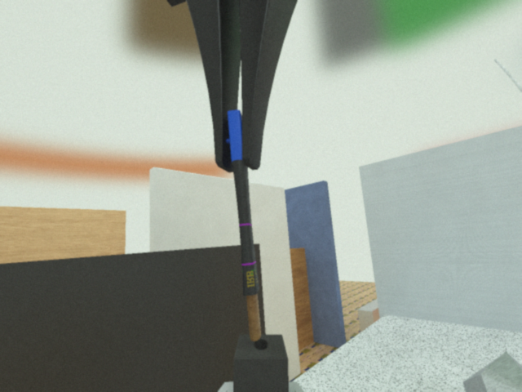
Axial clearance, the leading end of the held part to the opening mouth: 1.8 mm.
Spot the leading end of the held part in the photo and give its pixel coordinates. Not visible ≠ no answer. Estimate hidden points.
(255, 336)

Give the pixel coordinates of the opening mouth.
(260, 344)

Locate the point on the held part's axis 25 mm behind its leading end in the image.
(248, 255)

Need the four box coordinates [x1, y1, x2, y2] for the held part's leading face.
[250, 332, 260, 341]

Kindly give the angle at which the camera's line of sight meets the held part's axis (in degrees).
72°

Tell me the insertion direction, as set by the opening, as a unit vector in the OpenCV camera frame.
[0.00, 0.98, -0.19]

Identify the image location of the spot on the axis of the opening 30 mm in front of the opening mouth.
(260, 245)

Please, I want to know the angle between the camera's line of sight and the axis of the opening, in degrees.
71°

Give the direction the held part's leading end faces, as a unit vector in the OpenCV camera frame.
[0.10, 0.98, -0.17]

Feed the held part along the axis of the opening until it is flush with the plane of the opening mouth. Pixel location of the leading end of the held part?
(255, 342)

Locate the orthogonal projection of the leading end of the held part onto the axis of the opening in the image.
(260, 337)

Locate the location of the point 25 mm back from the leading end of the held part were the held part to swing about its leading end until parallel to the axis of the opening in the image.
(255, 255)

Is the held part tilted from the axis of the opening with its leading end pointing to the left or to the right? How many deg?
right, 6°

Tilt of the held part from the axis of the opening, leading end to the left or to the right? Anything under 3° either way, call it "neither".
right

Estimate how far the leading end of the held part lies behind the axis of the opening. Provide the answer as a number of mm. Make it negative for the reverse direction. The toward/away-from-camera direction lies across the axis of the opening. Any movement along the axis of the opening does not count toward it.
+1.2

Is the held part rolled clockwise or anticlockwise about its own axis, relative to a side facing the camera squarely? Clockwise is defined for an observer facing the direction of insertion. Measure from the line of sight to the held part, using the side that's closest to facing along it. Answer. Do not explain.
clockwise

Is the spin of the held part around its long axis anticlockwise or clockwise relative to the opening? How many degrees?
clockwise, 4°

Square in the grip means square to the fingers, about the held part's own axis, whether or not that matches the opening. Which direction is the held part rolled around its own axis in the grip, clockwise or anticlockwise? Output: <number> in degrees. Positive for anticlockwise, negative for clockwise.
+16
